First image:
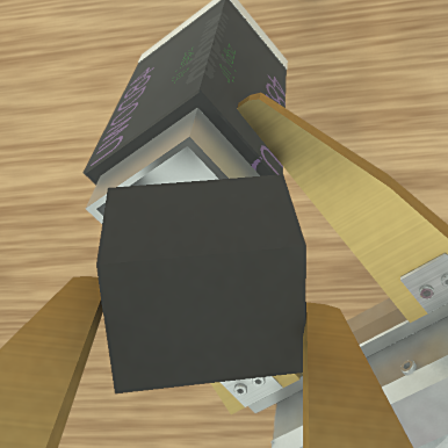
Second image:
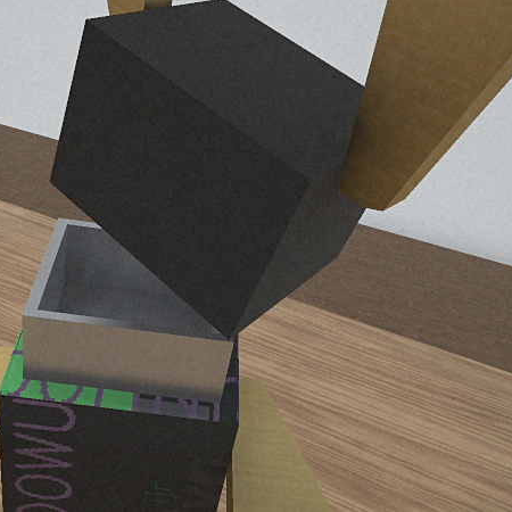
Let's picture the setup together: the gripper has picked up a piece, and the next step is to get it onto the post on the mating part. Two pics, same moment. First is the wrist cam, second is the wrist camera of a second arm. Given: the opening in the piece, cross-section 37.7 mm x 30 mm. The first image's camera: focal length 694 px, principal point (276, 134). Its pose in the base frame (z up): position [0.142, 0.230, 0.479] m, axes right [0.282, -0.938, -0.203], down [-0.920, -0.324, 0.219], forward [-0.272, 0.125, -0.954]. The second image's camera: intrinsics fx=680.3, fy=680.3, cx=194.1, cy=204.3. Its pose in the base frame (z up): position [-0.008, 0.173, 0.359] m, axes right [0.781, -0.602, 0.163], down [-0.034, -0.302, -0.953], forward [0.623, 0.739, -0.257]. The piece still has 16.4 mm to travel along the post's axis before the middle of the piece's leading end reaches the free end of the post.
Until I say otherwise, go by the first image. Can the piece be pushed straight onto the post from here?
Not yet. Swing the piece's tail end 9° to the left and 6° further from the camera, pivoting on its leading end. Twist it 37° anticlockwise, as seen from its tail end. Shift the piece 8.5 mm to the left and 5.5 mm further from the camera. Then guide it straight on.
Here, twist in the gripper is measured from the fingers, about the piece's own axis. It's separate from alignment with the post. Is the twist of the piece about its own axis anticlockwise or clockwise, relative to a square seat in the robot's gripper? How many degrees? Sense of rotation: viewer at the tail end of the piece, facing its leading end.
Anticlockwise, 8°
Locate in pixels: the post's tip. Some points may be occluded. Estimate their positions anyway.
(173, 211)
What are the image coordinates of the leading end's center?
(200, 239)
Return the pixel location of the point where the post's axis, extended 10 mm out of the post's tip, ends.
(167, 233)
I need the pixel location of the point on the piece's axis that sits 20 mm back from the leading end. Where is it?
(205, 290)
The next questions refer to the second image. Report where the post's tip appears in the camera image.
(138, 274)
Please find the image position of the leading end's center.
(197, 222)
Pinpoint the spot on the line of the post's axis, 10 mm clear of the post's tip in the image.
(142, 233)
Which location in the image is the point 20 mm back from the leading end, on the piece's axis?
(235, 129)
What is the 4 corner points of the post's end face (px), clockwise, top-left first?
(58, 217), (233, 241), (233, 342), (21, 315)
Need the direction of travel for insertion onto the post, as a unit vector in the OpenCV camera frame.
[-0.13, 0.82, 0.56]
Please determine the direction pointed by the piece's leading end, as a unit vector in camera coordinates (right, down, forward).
[-0.30, 0.76, 0.58]
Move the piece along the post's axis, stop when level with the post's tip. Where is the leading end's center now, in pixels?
(186, 292)
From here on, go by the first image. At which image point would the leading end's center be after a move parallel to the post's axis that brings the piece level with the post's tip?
(208, 201)
